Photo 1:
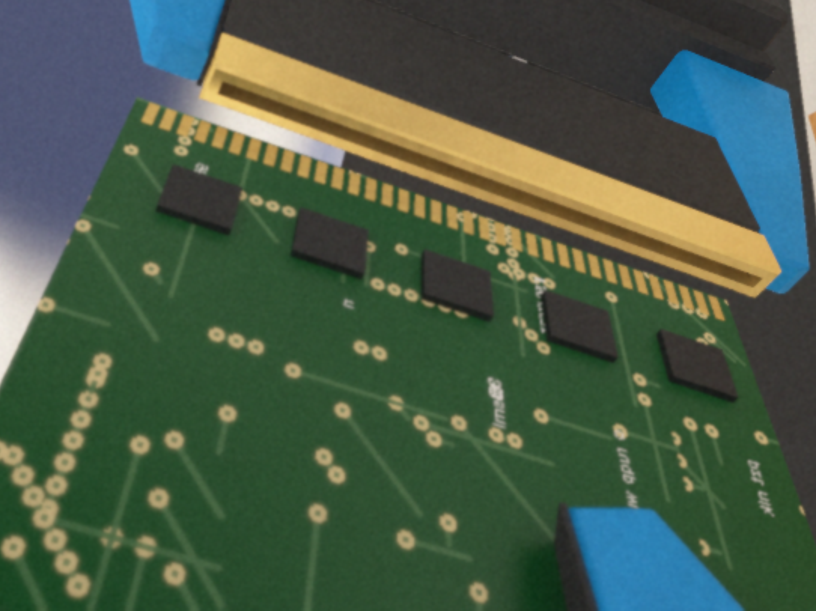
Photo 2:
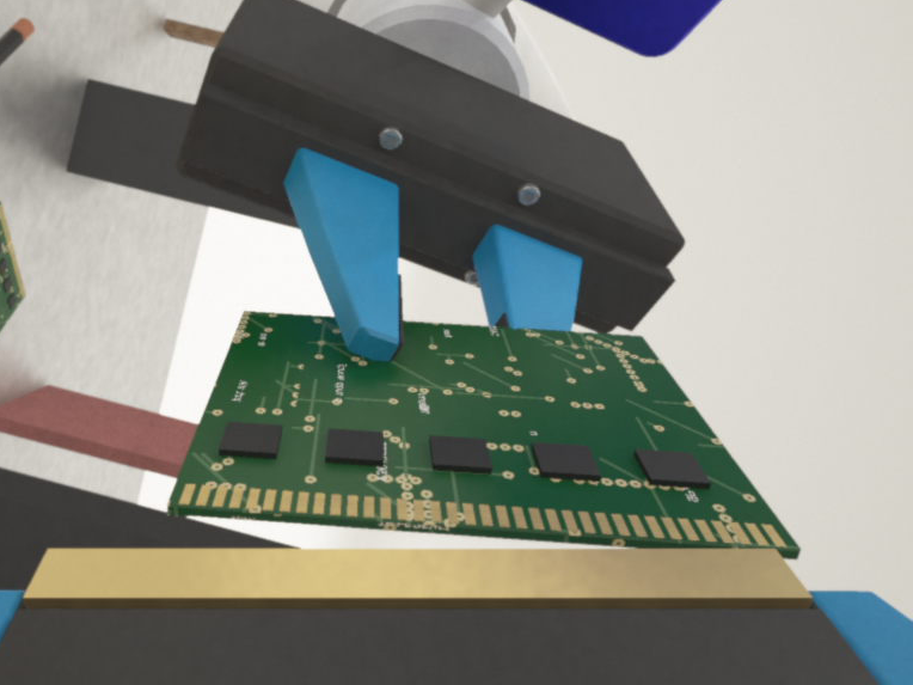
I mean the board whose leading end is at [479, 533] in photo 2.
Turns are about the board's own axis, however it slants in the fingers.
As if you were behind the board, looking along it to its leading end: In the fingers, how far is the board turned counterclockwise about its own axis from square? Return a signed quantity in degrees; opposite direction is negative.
-19.9
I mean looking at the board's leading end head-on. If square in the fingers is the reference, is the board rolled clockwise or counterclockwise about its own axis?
Counterclockwise
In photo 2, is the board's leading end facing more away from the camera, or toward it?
Toward
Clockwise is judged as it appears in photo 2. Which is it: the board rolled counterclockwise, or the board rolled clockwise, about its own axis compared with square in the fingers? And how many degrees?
19.9 deg counterclockwise
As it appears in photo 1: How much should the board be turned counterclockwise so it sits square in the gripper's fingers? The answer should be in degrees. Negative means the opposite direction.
19.9
